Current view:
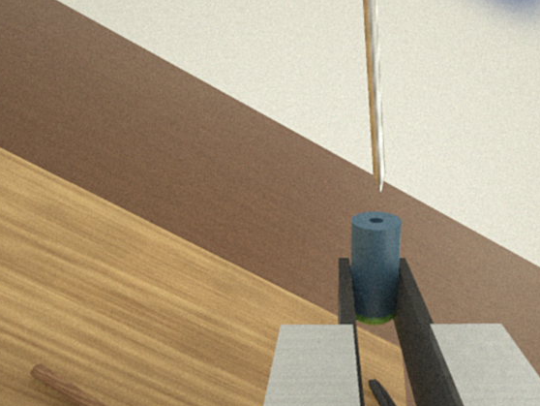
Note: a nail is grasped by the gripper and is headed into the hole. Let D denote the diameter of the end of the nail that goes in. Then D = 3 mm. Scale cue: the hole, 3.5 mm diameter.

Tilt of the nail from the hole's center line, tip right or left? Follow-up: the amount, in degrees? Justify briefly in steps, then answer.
Tip at [380, 191]
30 mm back along its center line: [373, 60]
If it were straight, that would be at [385, 60]
The difference has a component of 12.2 px left
At about 4.57 px/mm, that's 12.2 / 4.57 = 2.7 mm
Its rear end leans asin(2.7 / 30) = 5° that way, so its tip points right
=> 5 deg right
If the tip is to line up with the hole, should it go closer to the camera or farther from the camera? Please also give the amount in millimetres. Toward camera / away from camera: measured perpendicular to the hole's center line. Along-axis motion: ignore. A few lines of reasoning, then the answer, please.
Tip at [380, 191], hole at [376, 220]
Gap along the axis ≈ 6.7 mm
Pushed straight in, it lands at [379, 217]
Its miss has a component of 3.4 px farther from the camera
Scale that way ≈ 1.5 px/mm
Offset = 3.4 / 1.5 = 2.3 mm
=> 2.3 mm closer
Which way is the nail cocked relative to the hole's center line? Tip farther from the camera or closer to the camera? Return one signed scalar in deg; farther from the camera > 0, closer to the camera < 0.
-1
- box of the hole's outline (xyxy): [369, 217, 383, 223]
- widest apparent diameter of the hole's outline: 14 px
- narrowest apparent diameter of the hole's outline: 5 px
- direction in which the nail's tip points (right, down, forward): [0.08, 0.93, 0.37]
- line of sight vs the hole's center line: 68 deg
